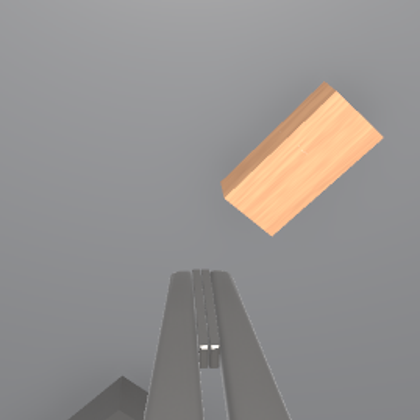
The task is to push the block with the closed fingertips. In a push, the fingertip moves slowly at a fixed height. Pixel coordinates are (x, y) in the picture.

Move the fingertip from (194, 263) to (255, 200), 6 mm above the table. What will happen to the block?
It slides along with almost no turn.
